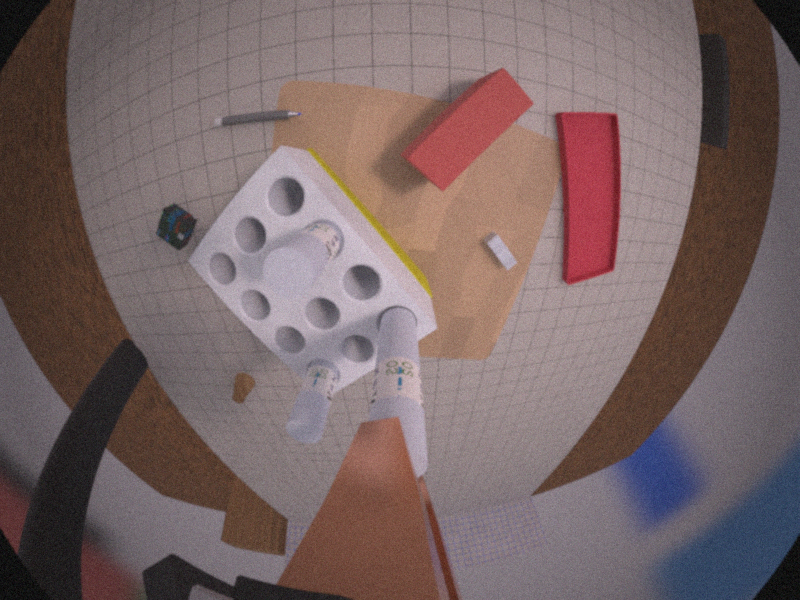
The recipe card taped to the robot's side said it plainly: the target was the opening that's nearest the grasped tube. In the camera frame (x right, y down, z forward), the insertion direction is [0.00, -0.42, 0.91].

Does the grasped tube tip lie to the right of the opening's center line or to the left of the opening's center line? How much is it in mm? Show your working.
Leading end at (398, 322), opening at (396, 323)
Gap along the axis ≈ 2.2 mm
Pushed straight in, it lands at (398, 321)
Its miss has a component of 1.7 px to the right
Scale that way ≈ 1.2 px/mm
Offset = 1.7 / 1.2 = 1.4 mm
Answer: 1.4 mm right
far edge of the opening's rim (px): (396, 338)
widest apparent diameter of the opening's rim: 36 px
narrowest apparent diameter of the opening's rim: 31 px
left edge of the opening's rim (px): (378, 323)
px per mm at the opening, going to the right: 1.2
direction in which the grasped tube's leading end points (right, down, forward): [0.00, -0.42, 0.91]
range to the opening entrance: 23.9 cm
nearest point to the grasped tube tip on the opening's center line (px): (396, 324)
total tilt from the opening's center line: 0 degrees
